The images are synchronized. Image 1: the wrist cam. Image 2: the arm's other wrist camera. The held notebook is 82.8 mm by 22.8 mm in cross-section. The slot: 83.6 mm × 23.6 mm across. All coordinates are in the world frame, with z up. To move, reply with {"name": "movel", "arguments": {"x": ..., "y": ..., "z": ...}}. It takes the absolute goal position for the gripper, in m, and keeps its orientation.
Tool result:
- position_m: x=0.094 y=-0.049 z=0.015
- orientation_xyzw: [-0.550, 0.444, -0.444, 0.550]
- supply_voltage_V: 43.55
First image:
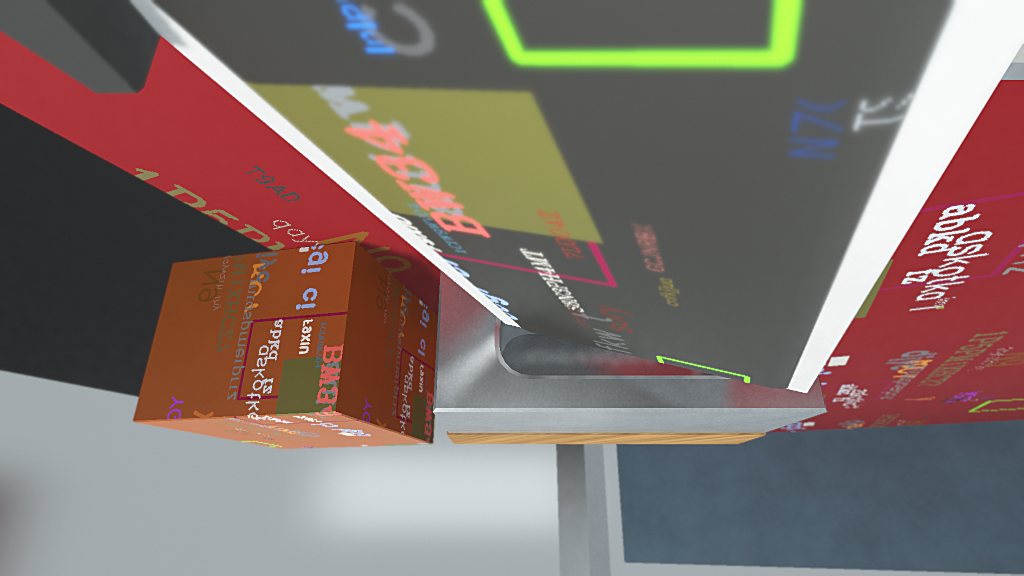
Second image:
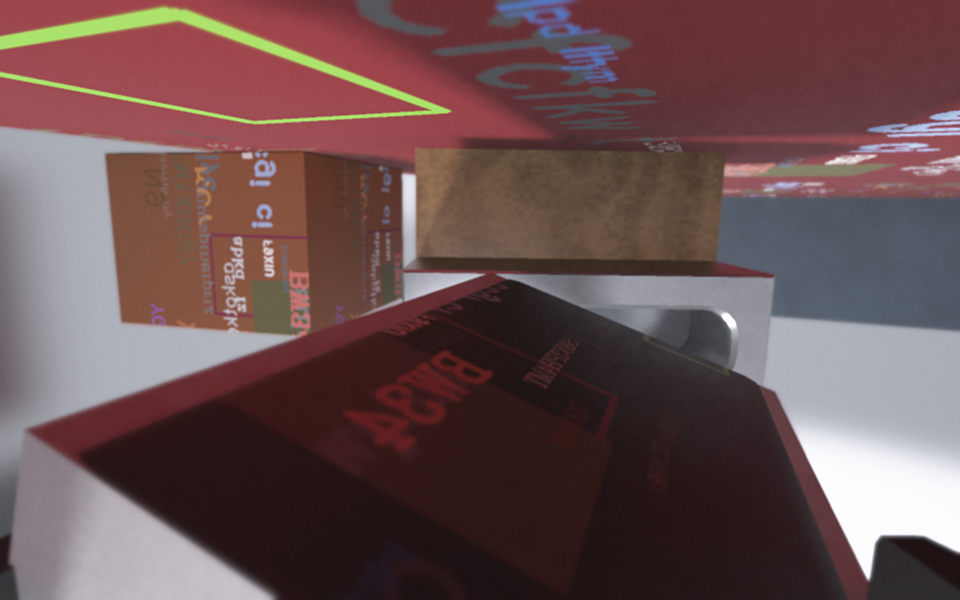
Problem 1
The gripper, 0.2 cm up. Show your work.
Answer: Now at x=0.094 y=-0.049 z=0.015
Move by x=0.000 y=0.000 z=0.002
x: 0.094 + 0.000 = 0.094
y: -0.049 + 0.000 = -0.049
z: 0.015 + 0.002 = 0.017
Answer: {"name": "movel", "arguments": {"x": 0.094, "y": -0.049, "z": 0.017}}
